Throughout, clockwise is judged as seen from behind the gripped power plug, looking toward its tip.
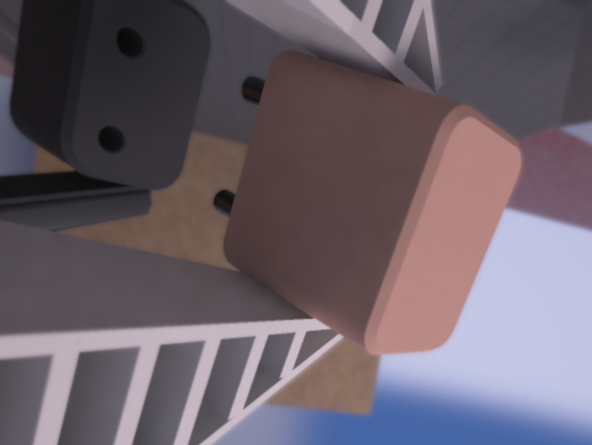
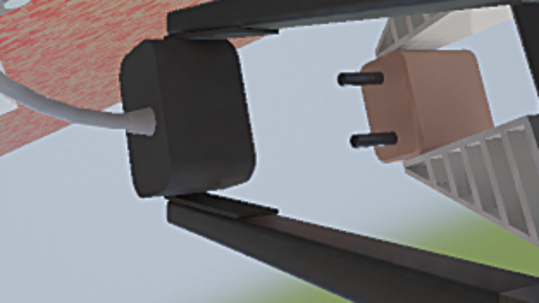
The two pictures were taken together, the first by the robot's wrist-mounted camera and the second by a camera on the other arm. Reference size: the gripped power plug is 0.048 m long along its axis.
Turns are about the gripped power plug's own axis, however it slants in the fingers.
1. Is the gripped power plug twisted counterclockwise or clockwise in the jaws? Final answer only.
counterclockwise
